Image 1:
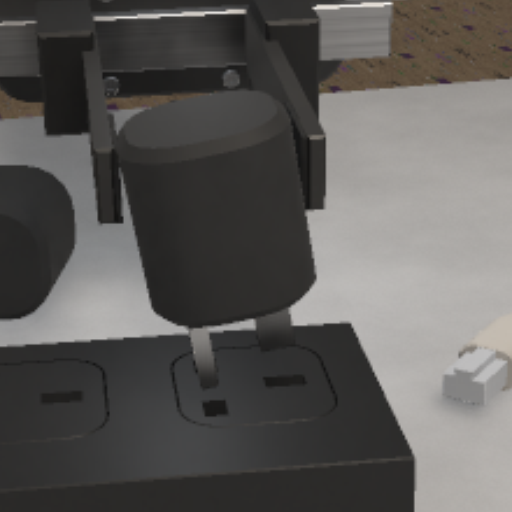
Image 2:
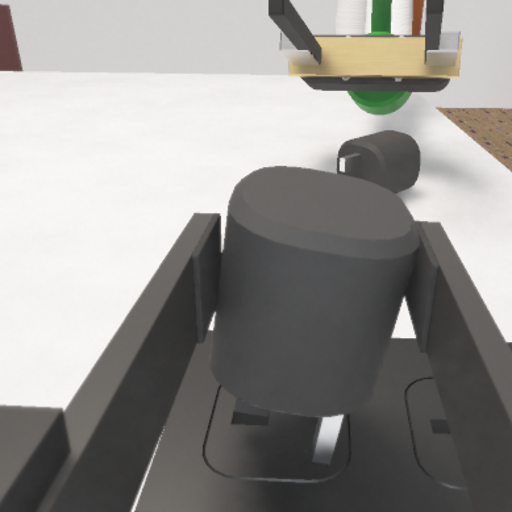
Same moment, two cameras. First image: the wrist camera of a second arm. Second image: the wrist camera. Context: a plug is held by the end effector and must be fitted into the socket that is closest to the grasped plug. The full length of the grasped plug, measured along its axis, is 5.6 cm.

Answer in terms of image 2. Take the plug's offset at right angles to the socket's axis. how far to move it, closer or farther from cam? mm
farther, 5 mm

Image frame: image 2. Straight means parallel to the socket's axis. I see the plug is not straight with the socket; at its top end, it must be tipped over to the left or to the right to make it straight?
It must be tipped to the left.

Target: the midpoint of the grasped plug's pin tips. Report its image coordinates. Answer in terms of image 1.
x=245, y=353

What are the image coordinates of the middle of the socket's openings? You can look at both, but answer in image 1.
x=252, y=383

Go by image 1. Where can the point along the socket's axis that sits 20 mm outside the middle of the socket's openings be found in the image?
x=250, y=301

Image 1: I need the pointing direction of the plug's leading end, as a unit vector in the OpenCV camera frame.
[0.17, 0.88, 0.44]

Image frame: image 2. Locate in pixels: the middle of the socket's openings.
x=280, y=419

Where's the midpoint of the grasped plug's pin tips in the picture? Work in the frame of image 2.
x=282, y=415

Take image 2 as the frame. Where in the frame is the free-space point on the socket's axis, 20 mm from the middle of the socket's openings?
x=280, y=354

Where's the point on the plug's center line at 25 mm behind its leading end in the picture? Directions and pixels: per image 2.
x=300, y=329

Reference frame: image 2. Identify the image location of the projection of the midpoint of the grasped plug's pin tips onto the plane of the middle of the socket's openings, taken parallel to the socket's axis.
x=282, y=432

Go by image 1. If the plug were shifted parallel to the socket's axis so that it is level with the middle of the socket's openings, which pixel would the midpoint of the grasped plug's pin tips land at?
x=245, y=375

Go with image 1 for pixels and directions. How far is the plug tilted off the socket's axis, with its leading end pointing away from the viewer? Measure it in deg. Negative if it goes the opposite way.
1

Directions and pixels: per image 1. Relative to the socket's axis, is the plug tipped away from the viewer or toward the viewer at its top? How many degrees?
1° toward
